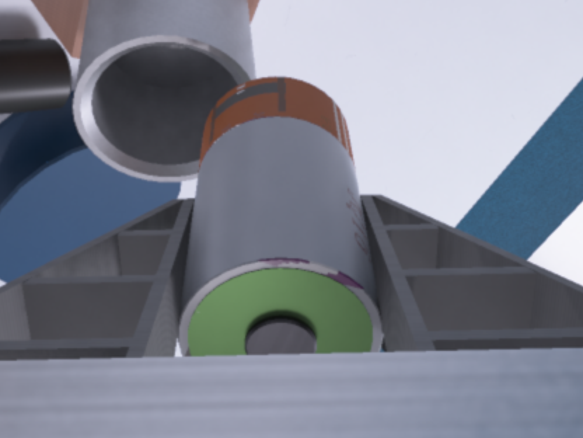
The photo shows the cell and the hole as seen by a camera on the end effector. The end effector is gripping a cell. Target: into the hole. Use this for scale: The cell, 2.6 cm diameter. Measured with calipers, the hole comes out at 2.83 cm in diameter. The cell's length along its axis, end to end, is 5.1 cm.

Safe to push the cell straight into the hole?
No. Tilt the cell's back end 4.3 degrees right and 10.6 degrees away from the camera, pivoting on its leading end. Shift the cell 19.4 mm left and 0.9 mm away from the camera. Then guide it straight in.
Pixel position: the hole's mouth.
(167, 114)
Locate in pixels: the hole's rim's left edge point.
(91, 118)
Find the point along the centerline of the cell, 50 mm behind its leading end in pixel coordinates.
(280, 340)
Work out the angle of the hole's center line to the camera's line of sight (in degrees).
38.4 degrees
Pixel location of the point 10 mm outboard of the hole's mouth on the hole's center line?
(167, 149)
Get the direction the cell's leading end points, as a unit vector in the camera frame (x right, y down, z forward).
[-0.01, -0.57, 0.82]
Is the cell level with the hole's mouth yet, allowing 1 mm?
no
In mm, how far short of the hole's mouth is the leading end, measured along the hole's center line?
10.4 mm
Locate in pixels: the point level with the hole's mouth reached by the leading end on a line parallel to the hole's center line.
(271, 105)
